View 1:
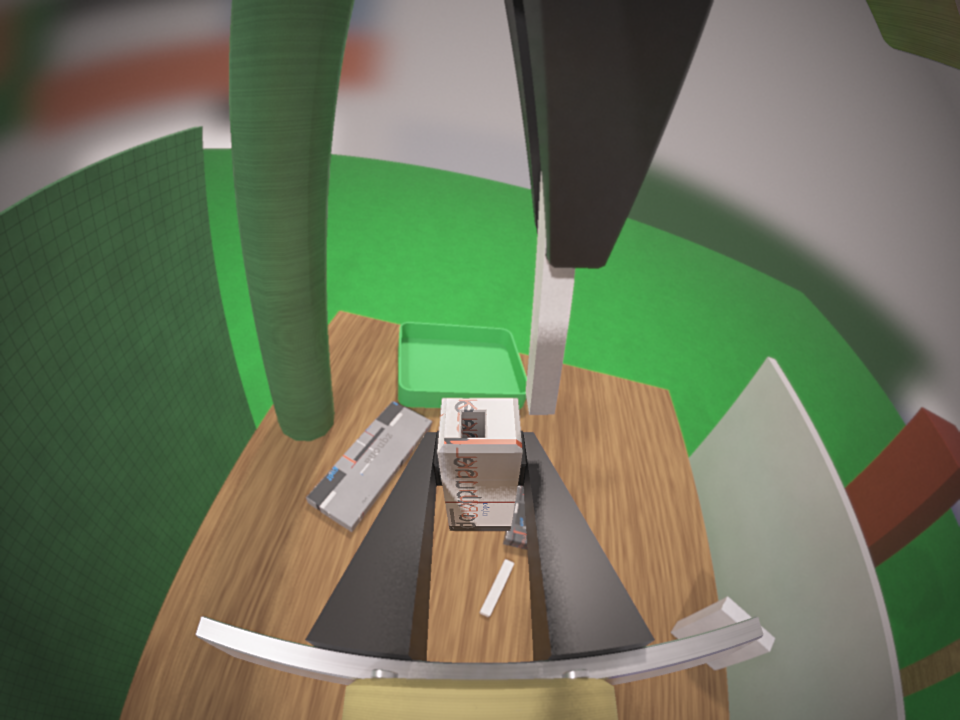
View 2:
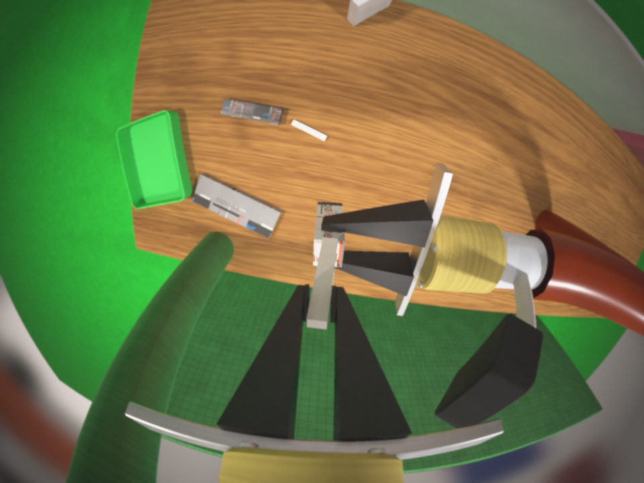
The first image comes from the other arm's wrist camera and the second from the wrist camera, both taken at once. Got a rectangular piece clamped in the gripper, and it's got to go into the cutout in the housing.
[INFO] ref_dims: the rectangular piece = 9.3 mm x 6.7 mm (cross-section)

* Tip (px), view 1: x=539, y=403
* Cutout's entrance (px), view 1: x=473, y=423
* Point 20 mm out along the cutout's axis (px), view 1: x=472, y=371
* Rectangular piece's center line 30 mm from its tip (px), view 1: x=551, y=305
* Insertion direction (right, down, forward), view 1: [0.00, 0.75, 0.66]
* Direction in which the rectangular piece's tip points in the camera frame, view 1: [0.00, 0.81, 0.59]
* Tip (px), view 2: x=330, y=242
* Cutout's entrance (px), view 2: x=330, y=257
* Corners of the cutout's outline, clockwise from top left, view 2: x=323, y=253, x=337, y=253, x=336, y=261, x=322, y=260
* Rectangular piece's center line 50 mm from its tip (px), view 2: x=320, y=304
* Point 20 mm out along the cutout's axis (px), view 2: x=329, y=278
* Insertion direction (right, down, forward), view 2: [0.03, -0.60, 0.80]
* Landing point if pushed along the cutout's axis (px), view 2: x=330, y=235
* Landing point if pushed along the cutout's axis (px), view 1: x=537, y=419
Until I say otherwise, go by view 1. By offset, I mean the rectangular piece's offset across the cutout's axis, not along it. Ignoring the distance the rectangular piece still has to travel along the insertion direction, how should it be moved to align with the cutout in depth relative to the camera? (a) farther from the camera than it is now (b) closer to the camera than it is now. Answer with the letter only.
b
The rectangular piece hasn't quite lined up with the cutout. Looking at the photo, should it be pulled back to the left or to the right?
It should be pulled back to the left.
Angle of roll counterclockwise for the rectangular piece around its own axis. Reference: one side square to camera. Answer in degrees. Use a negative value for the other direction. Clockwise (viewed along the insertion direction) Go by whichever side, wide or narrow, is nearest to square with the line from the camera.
+12
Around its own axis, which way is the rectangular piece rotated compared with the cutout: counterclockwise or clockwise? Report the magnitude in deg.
Counterclockwise, 1°
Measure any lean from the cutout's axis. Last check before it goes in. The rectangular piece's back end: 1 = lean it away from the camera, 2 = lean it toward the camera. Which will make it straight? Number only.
2
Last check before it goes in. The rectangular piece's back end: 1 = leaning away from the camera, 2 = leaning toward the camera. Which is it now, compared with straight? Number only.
1
